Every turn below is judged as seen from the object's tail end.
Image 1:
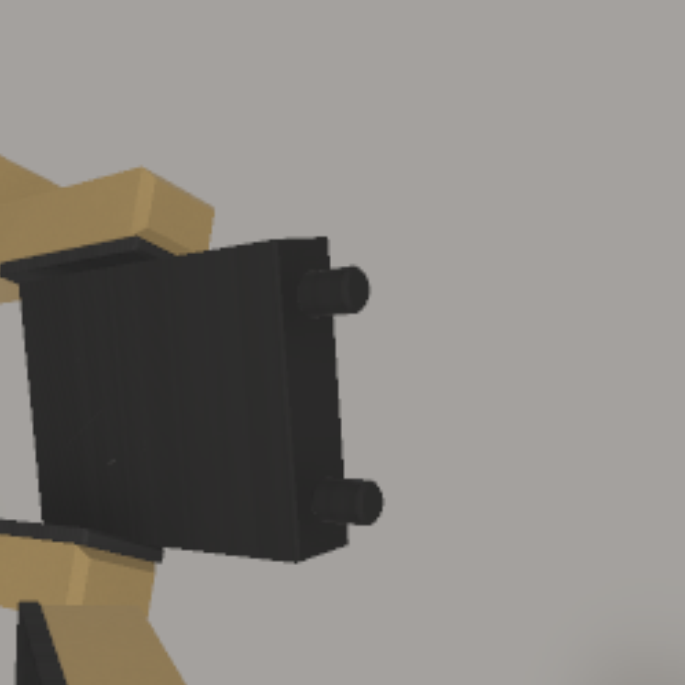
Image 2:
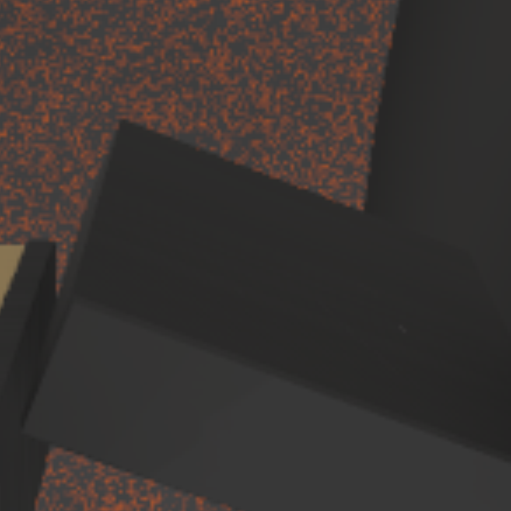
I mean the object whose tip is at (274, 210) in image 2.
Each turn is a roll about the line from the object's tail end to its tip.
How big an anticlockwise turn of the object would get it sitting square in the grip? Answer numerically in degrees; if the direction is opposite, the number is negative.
21.1

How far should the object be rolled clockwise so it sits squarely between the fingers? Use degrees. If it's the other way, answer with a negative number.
-21.1
